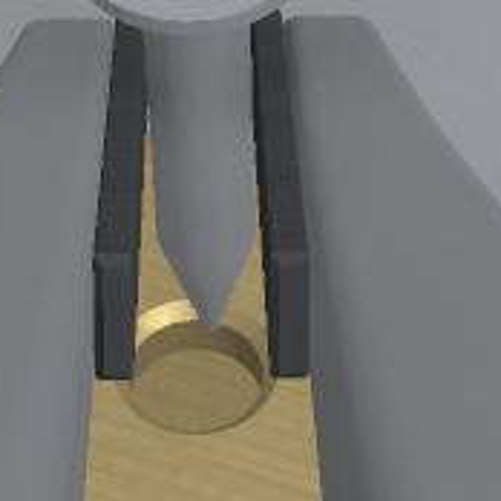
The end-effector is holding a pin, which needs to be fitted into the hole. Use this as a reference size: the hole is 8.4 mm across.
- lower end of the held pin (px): [211, 326]
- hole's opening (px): [195, 365]
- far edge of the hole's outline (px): [195, 310]
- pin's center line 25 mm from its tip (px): [196, 35]
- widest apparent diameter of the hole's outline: 136 px
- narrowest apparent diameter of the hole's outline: 111 px
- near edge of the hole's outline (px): [195, 422]
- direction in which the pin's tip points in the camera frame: [0.03, 0.78, 0.62]
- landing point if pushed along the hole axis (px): [211, 365]
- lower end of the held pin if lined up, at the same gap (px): [195, 326]
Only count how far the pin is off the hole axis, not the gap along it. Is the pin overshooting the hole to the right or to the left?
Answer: right
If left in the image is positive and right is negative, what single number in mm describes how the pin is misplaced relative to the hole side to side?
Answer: -1 mm
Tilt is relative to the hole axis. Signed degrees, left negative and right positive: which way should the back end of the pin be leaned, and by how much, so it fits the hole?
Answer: +1.6°
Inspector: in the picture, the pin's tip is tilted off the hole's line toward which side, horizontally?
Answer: Right
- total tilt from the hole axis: 1.7°
